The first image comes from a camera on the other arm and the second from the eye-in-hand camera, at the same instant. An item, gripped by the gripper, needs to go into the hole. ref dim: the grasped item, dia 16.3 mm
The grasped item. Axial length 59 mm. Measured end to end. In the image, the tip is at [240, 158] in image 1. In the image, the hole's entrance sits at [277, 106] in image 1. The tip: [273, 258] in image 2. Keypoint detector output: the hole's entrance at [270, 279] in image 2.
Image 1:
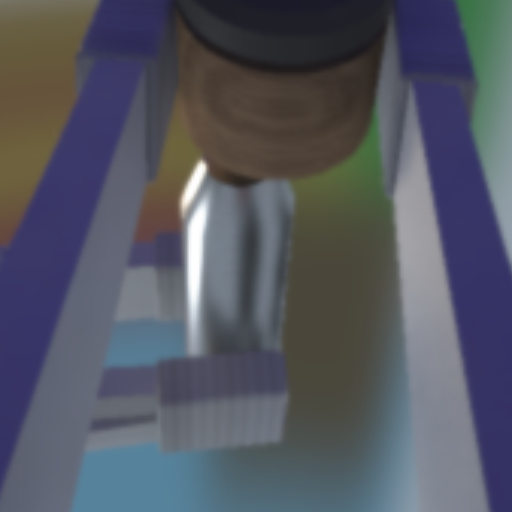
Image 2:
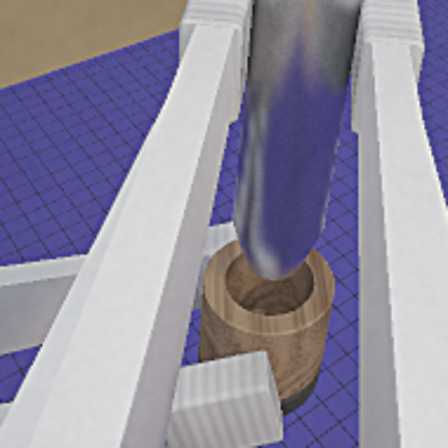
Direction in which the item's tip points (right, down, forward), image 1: [0.10, -0.71, -0.70]

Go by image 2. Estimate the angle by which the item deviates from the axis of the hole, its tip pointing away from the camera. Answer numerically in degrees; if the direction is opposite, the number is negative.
0
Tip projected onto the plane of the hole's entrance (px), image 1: [241, 107]
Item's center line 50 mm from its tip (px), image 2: [305, 21]
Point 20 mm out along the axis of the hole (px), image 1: [270, 198]
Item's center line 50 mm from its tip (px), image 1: [233, 340]
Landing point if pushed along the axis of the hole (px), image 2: [268, 298]
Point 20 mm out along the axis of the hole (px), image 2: [279, 201]

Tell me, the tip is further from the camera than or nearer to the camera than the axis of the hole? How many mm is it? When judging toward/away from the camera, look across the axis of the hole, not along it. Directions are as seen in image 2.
Nearer, 4.7 mm

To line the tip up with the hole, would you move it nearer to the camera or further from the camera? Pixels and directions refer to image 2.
Further

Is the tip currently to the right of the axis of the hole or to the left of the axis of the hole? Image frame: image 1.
Left

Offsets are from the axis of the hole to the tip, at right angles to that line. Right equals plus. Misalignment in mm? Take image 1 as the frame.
-4.6 mm
